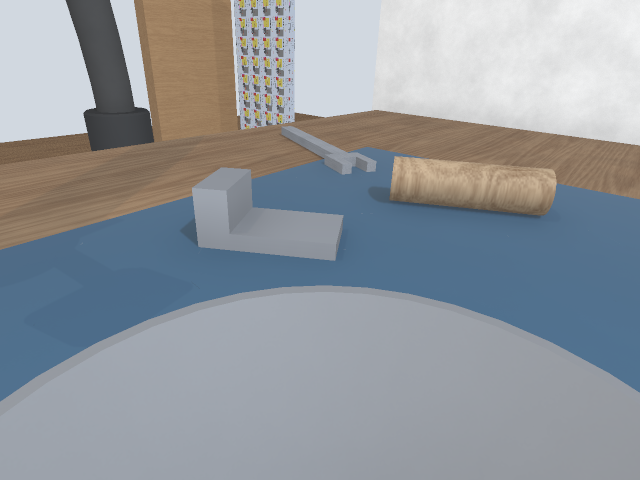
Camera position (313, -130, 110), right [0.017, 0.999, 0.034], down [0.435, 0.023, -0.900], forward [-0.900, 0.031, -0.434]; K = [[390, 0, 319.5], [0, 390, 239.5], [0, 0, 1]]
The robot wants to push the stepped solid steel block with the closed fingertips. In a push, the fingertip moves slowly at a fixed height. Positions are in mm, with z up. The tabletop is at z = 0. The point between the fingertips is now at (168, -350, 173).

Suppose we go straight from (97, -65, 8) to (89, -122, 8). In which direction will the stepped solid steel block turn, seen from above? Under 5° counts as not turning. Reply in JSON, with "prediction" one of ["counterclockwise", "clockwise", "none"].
{"prediction": "none"}

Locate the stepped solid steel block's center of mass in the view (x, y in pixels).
(256, 218)
